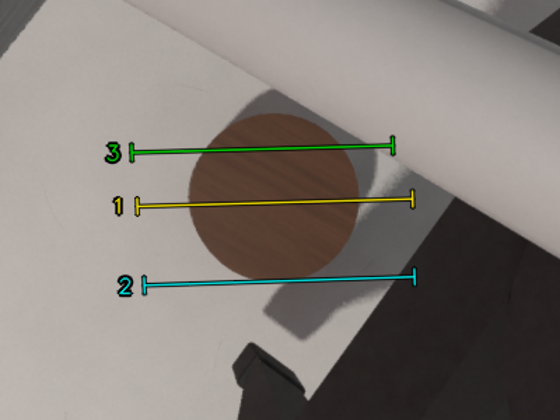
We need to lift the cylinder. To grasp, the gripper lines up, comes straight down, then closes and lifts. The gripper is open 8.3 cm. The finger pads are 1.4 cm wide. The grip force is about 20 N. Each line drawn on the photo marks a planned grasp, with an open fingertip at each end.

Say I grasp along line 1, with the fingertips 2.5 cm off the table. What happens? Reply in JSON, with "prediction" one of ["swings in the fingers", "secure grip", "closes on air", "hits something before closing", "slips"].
{"prediction": "secure grip"}
